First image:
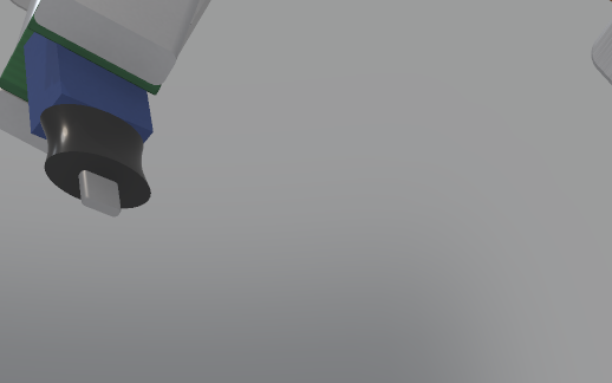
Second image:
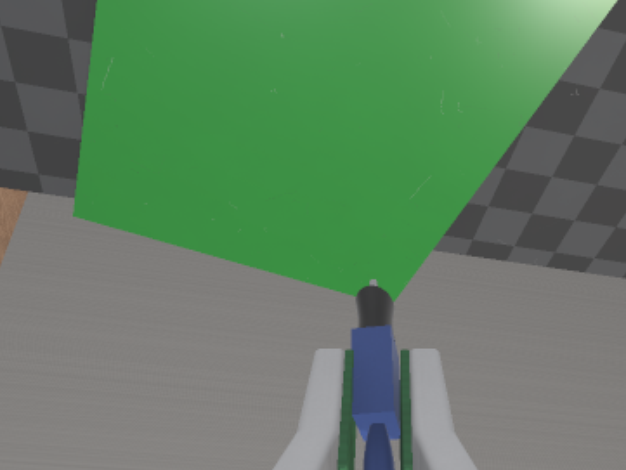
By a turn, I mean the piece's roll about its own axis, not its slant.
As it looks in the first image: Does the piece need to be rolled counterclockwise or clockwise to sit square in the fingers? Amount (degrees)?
Counterclockwise, 7 deg
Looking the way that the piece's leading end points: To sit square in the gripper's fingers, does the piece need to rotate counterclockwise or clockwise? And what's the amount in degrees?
Clockwise, 7 deg
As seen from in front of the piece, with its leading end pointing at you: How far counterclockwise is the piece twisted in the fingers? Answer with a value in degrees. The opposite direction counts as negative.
-7
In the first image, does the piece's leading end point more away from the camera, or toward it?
Toward
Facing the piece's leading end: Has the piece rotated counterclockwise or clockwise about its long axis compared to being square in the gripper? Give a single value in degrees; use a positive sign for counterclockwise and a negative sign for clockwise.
-7
